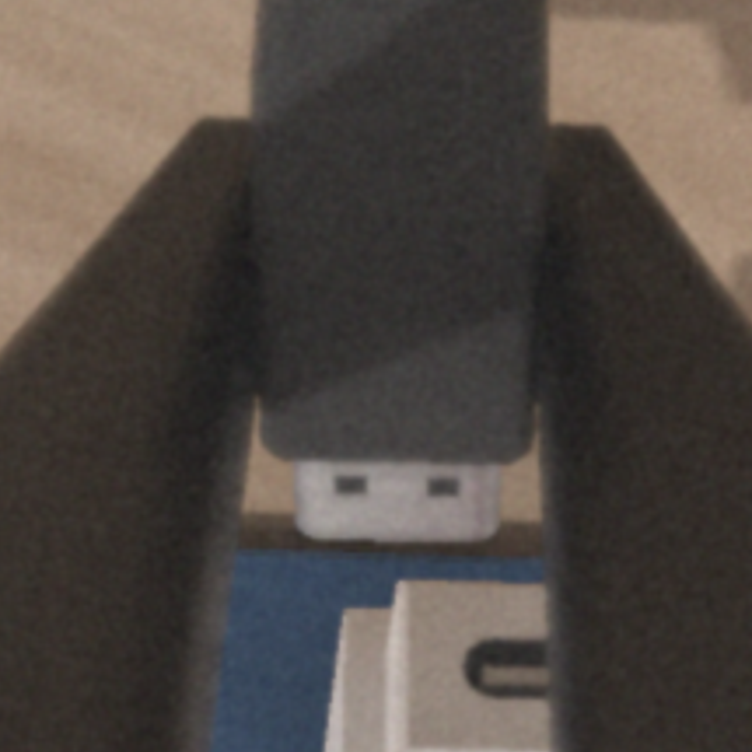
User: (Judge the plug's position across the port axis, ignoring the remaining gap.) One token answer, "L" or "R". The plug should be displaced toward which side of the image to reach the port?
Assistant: R
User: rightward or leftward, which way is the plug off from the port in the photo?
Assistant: leftward
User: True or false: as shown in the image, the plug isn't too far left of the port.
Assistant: False
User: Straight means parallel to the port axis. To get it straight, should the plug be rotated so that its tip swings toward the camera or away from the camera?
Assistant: Away from the camera
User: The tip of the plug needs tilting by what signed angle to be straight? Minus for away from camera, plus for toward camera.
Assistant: -17°
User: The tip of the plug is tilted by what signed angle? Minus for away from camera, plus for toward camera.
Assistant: +17°
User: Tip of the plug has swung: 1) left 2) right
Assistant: 2
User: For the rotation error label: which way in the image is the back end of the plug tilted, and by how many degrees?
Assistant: Left, 7°
